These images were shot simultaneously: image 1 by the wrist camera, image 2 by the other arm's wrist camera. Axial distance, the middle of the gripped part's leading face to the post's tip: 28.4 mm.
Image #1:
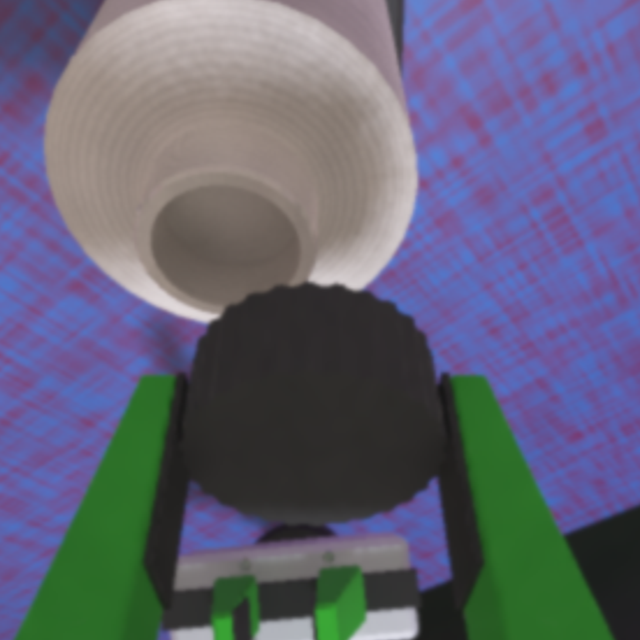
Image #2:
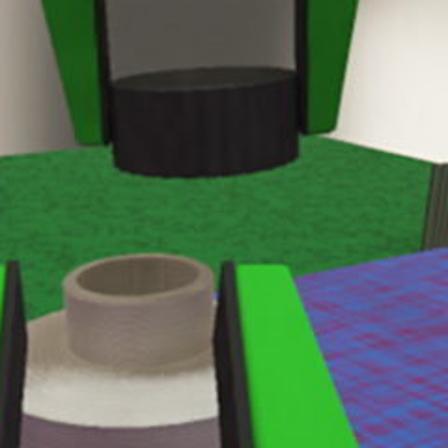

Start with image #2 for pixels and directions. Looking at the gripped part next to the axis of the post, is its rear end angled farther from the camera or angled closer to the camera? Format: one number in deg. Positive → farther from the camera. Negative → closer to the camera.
0
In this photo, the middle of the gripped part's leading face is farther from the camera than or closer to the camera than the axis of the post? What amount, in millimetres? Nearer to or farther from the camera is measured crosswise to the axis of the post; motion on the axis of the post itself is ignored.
5.1 mm closer
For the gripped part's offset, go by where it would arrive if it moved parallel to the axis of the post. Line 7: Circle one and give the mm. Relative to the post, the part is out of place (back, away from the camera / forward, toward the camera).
Forward, toward the camera, 5.1 mm
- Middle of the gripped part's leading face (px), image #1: (313, 373)
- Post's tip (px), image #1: (226, 251)
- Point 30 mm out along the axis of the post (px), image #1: (210, 363)
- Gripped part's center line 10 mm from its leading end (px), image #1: (313, 419)
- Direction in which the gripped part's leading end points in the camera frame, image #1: [0.00, -0.75, 0.66]
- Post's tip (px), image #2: (137, 275)
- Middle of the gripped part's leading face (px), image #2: (205, 158)
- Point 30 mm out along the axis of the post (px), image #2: (129, 151)
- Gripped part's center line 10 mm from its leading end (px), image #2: (203, 113)
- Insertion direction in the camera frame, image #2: [0.07, 0.95, 0.31]
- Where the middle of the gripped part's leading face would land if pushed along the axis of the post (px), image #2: (210, 278)
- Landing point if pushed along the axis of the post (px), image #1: (313, 269)
